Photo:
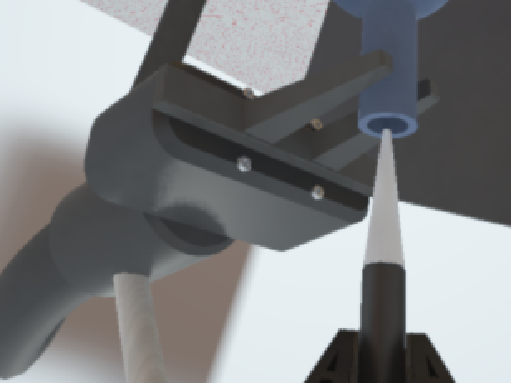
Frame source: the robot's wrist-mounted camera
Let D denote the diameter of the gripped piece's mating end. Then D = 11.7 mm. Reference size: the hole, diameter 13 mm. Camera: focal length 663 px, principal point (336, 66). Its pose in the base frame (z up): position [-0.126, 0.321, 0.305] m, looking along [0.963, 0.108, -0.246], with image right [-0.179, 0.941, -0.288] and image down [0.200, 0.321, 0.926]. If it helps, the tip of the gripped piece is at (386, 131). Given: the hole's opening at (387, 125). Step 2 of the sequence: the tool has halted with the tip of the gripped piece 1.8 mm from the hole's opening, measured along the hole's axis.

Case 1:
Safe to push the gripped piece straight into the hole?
Yes. It's lined up and straight, so slide it straight in.

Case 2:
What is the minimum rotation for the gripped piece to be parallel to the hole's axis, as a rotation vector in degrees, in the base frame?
[0, 0, 0]

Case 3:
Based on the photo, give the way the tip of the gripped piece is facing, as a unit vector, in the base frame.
[0.30, -0.17, -0.94]

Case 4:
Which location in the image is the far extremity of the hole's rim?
(387, 134)

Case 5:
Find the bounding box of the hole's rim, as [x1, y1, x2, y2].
[366, 116, 408, 134]

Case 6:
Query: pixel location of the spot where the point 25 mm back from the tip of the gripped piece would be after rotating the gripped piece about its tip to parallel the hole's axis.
(385, 210)
